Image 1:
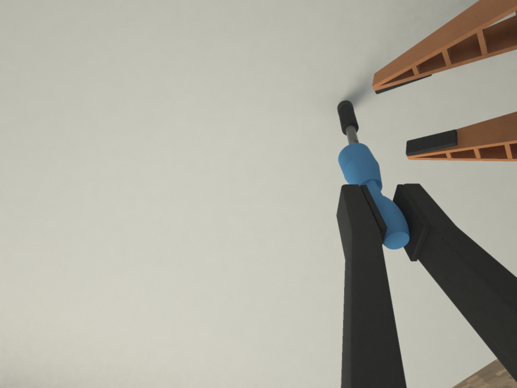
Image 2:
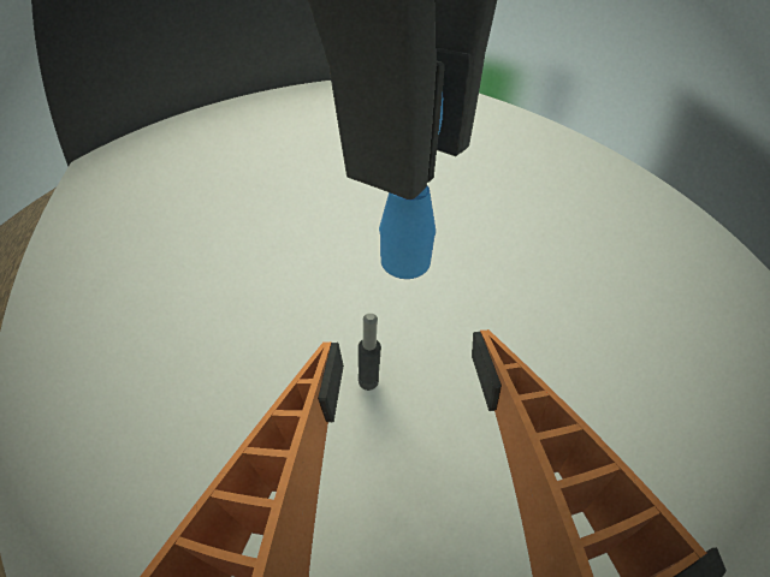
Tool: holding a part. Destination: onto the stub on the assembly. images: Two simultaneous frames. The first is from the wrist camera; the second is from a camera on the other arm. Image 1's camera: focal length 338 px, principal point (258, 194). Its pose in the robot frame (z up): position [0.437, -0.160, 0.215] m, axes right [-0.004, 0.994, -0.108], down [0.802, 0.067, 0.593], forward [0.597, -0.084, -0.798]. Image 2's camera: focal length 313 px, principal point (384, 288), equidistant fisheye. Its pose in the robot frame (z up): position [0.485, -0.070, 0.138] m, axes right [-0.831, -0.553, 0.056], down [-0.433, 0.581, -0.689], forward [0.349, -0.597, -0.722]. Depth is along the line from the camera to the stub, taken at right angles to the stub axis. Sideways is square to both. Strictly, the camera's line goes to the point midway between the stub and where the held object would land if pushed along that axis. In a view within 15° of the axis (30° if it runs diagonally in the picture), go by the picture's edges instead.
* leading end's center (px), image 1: (354, 156)
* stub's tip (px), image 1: (354, 144)
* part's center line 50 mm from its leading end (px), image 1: (392, 232)
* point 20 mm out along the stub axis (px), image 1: (359, 164)
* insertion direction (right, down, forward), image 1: [0.11, -0.59, 0.80]
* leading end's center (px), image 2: (405, 260)
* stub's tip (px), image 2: (370, 316)
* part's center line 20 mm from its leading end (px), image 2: (409, 205)
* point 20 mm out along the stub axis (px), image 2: (371, 275)
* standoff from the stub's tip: 27.6 mm
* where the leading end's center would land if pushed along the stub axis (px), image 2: (397, 319)
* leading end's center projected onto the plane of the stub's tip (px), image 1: (347, 129)

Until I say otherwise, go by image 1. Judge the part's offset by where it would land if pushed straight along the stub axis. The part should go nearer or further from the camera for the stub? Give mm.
Further, 9.5 mm.

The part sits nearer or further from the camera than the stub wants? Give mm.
Nearer, 9.5 mm.

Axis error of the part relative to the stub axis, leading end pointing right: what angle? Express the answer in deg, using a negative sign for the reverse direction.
-7.3

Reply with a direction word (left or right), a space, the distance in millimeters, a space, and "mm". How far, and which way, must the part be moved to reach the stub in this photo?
right 1.4 mm

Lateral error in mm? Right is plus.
-1.4 mm

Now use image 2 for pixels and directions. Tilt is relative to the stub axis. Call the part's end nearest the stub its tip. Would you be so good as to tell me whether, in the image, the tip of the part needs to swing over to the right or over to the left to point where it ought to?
It needs to swing 3.2° over to the left.

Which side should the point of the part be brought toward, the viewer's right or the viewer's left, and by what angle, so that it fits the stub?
The viewer's left, 3.2°

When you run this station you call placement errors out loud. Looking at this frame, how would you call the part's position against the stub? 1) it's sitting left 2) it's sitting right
2

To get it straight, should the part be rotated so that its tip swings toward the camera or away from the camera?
Toward the camera

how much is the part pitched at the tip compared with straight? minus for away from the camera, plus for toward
-6.9°
